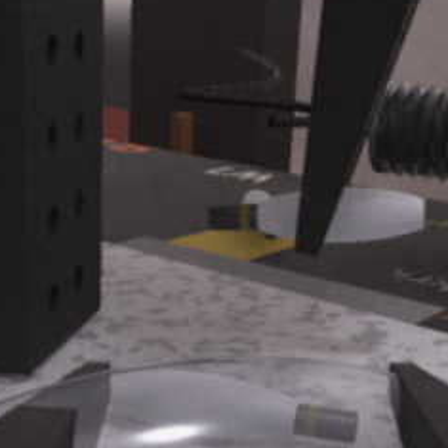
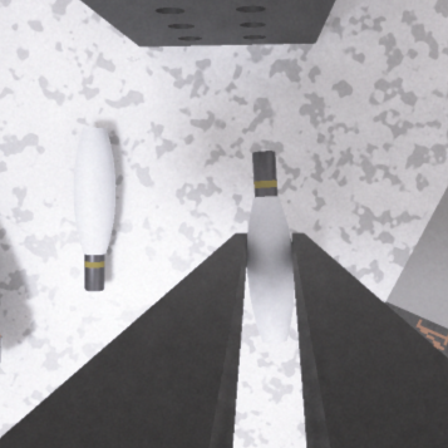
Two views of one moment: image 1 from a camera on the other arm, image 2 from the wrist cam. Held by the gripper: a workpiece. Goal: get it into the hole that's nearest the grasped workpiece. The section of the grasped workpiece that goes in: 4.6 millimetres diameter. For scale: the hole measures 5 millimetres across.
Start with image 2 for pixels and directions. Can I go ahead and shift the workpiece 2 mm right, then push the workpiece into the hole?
Not yet. That move goes the wrong way. Tilt the workpiece's back end 2° left and 6° away from the camera, pivoting on its tip. Move the workpiece 2 mm left. Then push it straight in.
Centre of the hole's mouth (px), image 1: [79, 204]
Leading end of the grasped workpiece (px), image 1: [210, 217]
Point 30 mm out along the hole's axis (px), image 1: [245, 221]
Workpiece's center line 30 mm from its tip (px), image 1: [382, 214]
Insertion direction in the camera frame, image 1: [-0.98, -0.12, 0.14]
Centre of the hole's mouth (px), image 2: [252, 24]
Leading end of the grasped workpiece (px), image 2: [263, 152]
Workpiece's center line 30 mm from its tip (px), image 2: [272, 305]
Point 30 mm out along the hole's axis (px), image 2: [256, 186]
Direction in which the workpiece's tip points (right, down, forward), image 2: [-0.06, -1.00, -0.06]
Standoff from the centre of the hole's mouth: 24 mm
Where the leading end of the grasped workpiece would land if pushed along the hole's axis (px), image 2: [260, 25]
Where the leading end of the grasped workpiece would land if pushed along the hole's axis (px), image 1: [82, 204]
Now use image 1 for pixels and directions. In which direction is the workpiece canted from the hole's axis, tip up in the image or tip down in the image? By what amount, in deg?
Down, 6°
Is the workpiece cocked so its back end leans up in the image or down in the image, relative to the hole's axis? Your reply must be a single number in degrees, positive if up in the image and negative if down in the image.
+6
